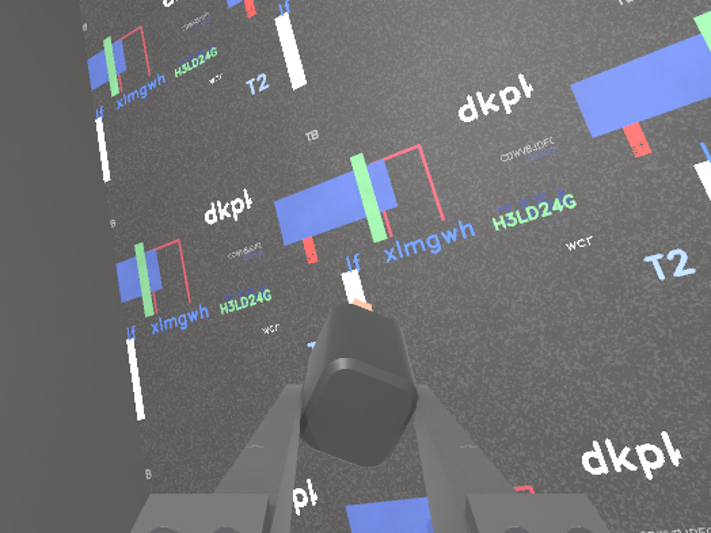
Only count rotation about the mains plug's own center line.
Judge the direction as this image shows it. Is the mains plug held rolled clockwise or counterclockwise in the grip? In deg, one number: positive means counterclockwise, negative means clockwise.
-23
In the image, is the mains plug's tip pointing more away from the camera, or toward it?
away
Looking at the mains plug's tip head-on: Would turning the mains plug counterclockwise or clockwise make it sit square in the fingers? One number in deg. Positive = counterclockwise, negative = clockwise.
-23
